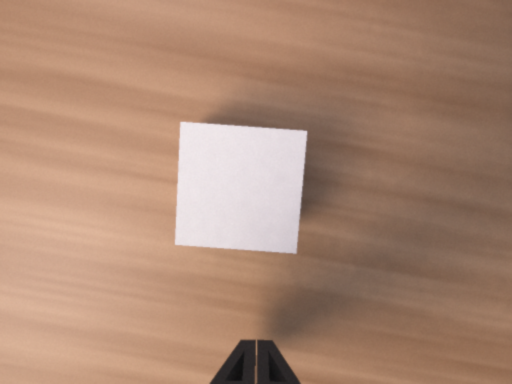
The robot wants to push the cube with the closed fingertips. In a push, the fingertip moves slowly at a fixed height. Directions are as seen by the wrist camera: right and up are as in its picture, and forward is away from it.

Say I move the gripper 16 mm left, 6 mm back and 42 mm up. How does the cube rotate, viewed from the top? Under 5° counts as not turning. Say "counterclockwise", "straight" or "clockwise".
clockwise

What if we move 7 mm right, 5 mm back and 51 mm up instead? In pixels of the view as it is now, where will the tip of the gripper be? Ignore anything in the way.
(283, 154)
